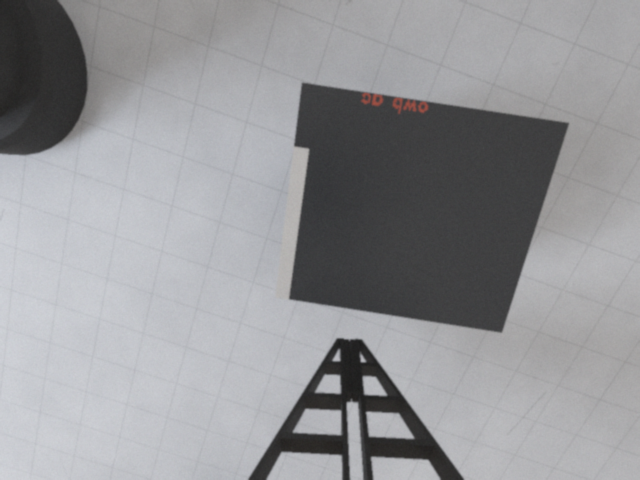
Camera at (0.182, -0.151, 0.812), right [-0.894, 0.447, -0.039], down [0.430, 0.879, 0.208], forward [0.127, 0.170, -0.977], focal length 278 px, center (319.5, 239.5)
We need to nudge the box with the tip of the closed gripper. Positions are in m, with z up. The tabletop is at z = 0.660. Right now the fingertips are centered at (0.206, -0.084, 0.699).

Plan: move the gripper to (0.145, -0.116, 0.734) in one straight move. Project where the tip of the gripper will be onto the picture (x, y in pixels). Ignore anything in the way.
(508, 237)

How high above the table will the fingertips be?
0.074 m

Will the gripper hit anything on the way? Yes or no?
Yes
